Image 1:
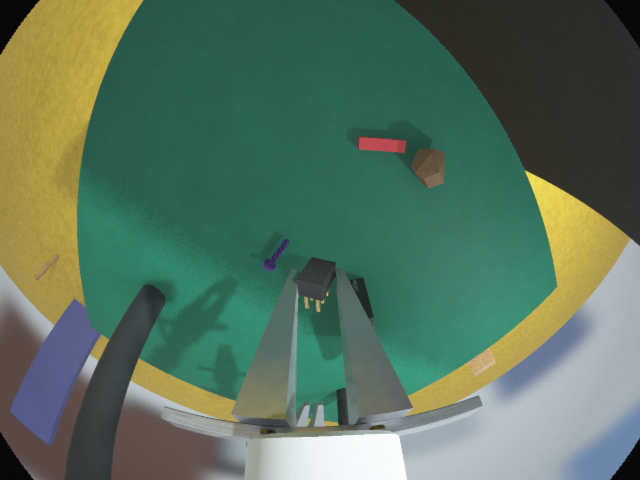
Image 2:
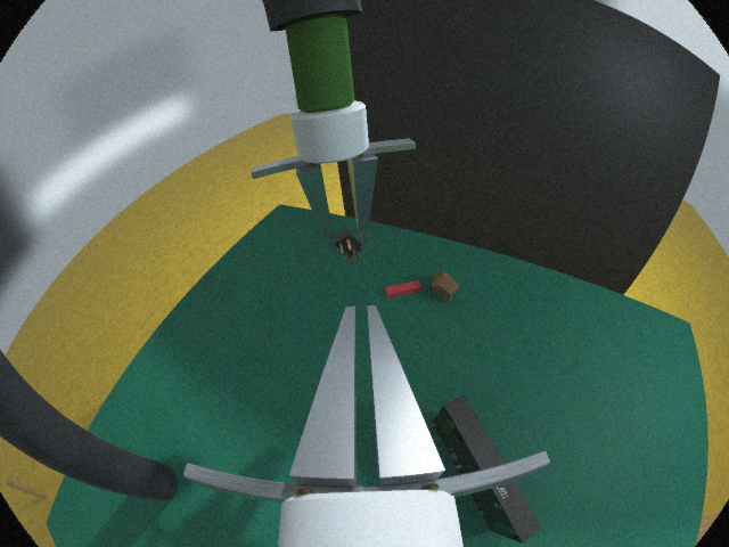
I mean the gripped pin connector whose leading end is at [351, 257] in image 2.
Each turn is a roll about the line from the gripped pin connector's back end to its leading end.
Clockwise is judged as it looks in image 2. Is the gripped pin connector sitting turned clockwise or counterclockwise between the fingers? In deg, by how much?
Counterclockwise, 23°
